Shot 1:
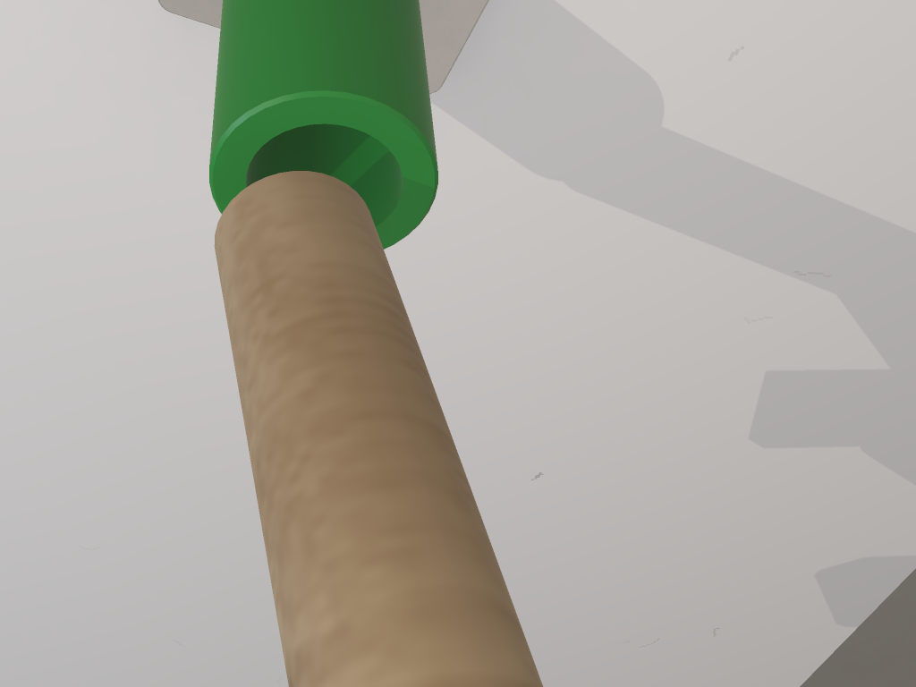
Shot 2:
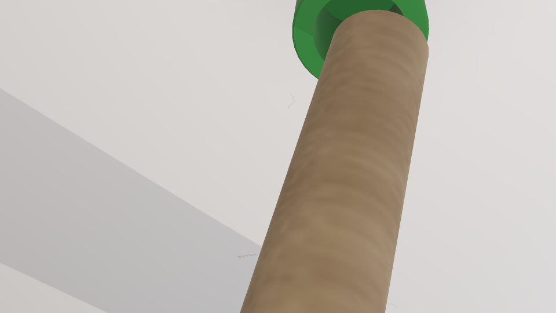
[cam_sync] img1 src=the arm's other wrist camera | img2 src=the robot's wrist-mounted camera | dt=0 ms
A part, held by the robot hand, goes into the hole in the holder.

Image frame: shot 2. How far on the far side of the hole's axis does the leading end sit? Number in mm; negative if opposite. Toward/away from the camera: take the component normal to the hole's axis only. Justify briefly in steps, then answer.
Shot 2: leading end at (379, 51), hole at (359, 34)
Shot 1: leading end at (295, 240), hole at (325, 185)
Let g be the gap along the axis, d the offset away from shot 2's camera, and s the offset to the right in shot 2
s ≈ 3.2 mm
In shot 2 it looks 2.9 mm out along the axis: 0.45 g + 0.89 d - 0.03 s = 2.9
In shot 1 it looks 5.5 mm out along the axis: 0.67 g - 0.73 d + 0.13 s = 5.5
Solving: g = 7.3 mm, d = -0.3 mm
Final answer: -0.3
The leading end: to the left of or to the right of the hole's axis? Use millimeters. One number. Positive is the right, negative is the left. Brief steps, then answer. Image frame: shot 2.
Leading end at (379, 51), hole at (359, 34)
Gap along the axis ≈ 7.2 mm
Pushed straight in, it lands at (377, 31)
Its miss has a component of 18.4 px to the right
Scale that way ≈ 5.73 px/mm
Offset = 18.4 / 5.73 = 3.2 mm
Final answer: +3.2
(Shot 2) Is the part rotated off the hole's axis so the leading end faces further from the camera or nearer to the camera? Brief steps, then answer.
If it were straight, the part would be seen about 28° from end-on
It's seen about 38° from end-on
Its rear end leans 38 - 28 = 10° further from the camera, so its leading end points nearer to the camera
Final answer: Nearer
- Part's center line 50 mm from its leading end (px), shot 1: (402, 643)
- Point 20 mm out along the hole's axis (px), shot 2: (360, 94)
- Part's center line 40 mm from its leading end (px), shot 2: (330, 244)
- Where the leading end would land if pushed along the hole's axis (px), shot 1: (295, 191)
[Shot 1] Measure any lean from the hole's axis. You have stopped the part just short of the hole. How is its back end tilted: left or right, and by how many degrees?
Right, 9°
